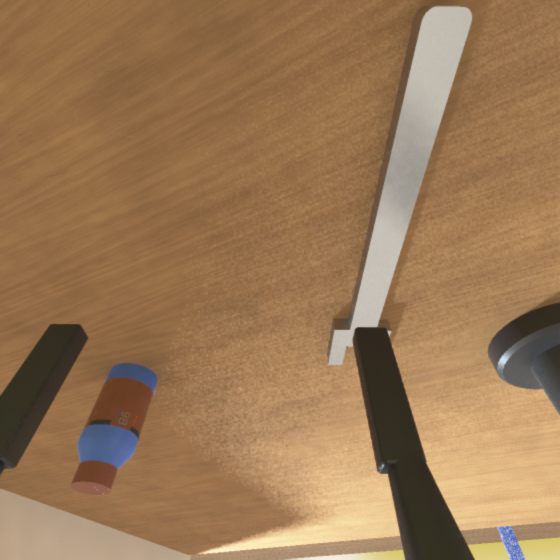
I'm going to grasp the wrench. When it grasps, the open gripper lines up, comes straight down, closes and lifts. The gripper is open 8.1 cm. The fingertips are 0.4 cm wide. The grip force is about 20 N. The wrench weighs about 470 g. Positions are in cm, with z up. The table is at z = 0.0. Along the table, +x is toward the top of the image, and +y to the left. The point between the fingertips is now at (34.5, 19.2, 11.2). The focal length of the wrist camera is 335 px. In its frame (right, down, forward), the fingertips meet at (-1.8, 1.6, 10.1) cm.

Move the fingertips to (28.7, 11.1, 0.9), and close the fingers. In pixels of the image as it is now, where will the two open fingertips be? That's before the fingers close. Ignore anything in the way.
(316, 268) and (441, 270)

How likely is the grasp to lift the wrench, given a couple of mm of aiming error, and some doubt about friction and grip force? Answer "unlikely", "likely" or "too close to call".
too close to call

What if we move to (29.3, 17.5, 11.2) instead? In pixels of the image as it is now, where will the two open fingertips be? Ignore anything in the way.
(176, 416) and (376, 418)

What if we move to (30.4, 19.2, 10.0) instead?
(137, 374) and (334, 376)
